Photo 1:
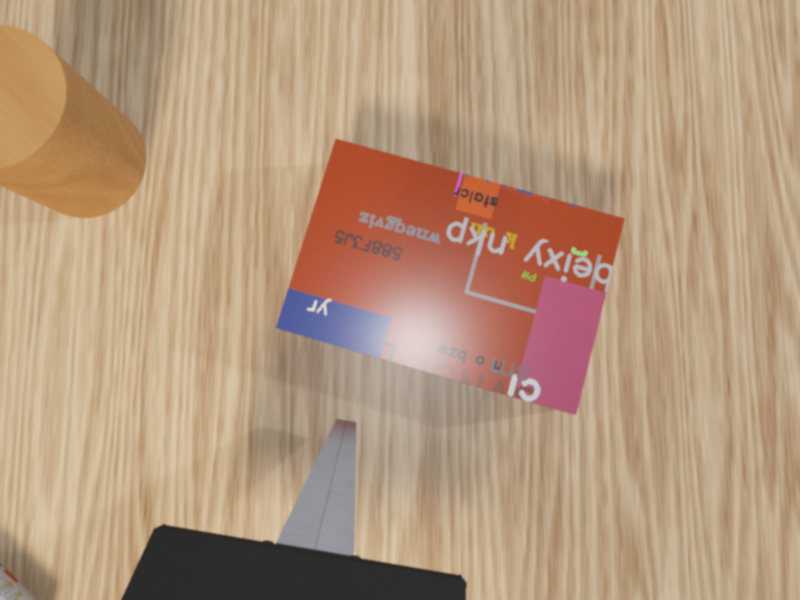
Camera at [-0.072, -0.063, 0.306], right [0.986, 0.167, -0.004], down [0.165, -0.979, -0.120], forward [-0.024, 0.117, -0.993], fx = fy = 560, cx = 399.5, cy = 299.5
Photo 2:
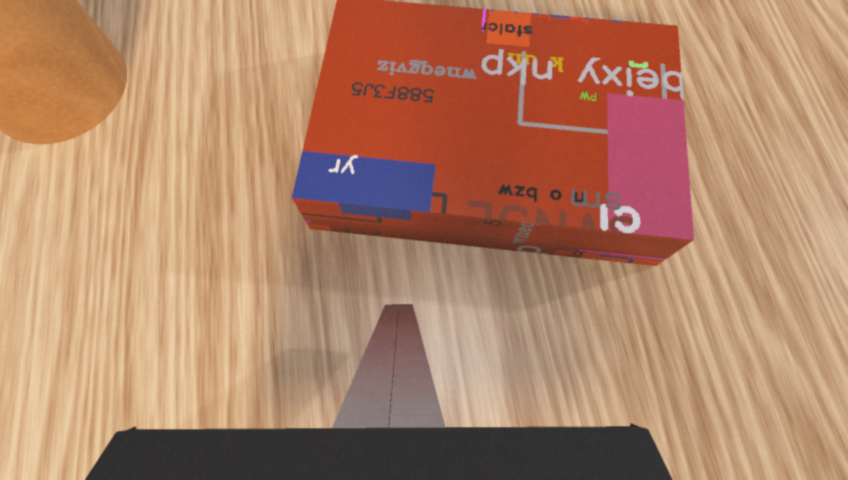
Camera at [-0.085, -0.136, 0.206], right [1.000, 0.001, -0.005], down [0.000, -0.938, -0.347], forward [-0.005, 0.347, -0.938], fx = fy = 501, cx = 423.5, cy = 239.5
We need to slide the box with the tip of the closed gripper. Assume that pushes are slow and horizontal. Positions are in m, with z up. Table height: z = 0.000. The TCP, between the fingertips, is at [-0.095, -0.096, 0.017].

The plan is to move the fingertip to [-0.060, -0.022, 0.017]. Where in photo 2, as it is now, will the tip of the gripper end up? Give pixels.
[484, 144]

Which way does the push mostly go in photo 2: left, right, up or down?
up

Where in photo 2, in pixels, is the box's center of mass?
[492, 127]

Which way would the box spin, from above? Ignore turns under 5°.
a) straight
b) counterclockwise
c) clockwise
a

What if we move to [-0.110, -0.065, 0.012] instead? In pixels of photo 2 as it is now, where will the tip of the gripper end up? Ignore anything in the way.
[365, 242]

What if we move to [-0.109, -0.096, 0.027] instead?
[359, 309]
